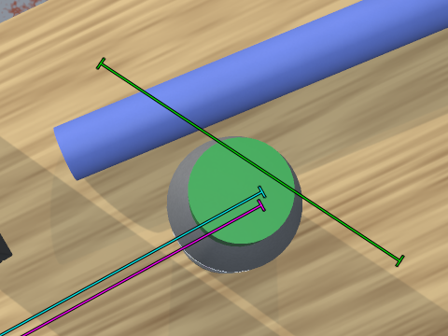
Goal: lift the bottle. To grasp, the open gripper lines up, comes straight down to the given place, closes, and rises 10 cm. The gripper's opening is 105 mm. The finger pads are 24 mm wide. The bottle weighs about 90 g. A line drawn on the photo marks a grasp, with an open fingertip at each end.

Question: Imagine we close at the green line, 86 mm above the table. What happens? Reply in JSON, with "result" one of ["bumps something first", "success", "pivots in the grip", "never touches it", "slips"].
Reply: {"result": "success"}
